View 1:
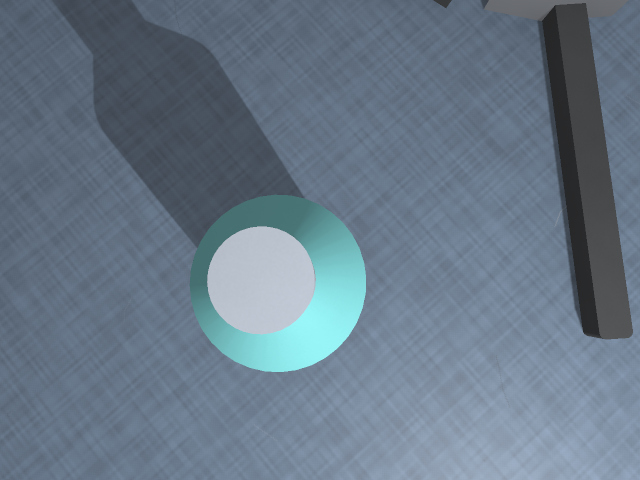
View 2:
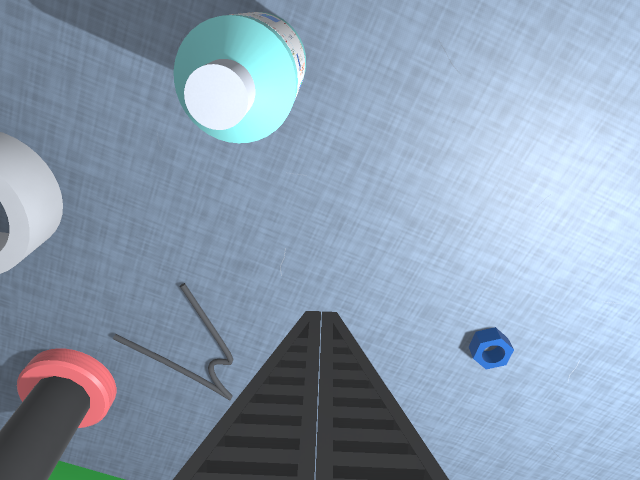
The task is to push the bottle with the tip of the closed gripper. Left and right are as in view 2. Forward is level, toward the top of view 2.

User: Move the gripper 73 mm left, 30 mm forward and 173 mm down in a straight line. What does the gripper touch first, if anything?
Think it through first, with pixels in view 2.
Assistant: Path of the gripper's tip: (320, 328) to (200, 96)
Height above the table: 255 mm to 83 mm
After 132 mm, a finger hits the bottle at (218, 129).
Answer: The bottle
